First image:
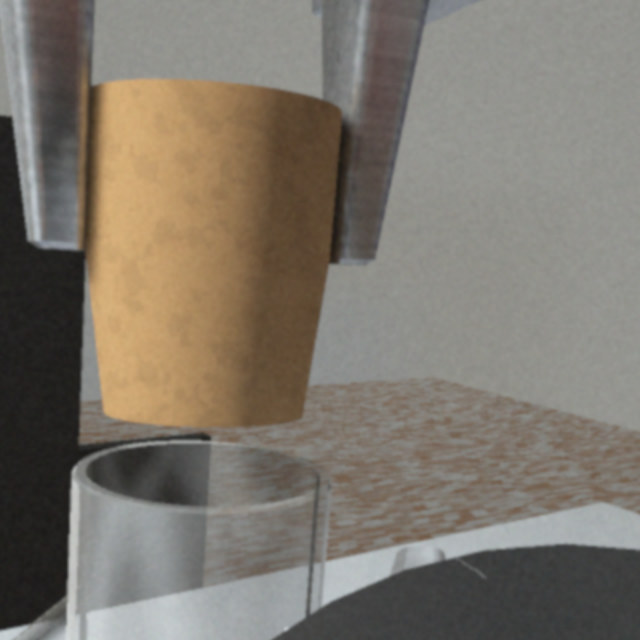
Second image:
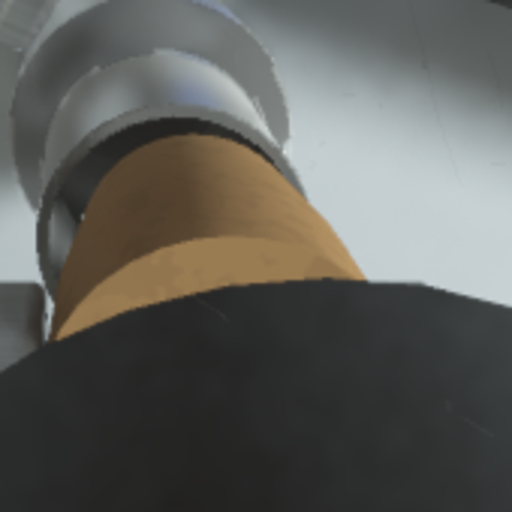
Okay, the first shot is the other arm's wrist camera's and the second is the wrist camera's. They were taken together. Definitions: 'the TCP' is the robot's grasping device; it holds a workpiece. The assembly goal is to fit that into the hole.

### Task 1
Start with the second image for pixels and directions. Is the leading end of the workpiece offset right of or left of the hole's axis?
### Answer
right

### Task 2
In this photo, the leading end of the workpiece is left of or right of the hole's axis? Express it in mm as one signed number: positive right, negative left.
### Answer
2
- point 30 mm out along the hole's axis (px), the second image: [194, 323]
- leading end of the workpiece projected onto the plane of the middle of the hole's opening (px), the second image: [185, 218]
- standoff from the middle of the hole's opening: 9 mm

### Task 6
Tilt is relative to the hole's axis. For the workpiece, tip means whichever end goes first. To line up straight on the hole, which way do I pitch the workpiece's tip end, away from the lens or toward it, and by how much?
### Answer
Away from the lens, 5°

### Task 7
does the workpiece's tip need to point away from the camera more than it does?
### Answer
yes

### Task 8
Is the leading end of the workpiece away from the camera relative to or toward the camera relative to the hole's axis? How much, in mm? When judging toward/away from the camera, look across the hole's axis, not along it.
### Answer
toward, 3 mm

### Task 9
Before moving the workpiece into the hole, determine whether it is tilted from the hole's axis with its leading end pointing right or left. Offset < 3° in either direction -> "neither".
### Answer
neither
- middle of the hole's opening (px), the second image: [174, 240]
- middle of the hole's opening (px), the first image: [205, 471]
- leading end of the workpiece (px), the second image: [191, 239]
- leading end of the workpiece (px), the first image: [204, 413]
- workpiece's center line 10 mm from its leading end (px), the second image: [198, 272]
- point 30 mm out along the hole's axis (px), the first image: [217, 261]
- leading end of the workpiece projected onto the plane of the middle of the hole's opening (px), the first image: [201, 477]
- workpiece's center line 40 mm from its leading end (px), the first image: [214, 119]
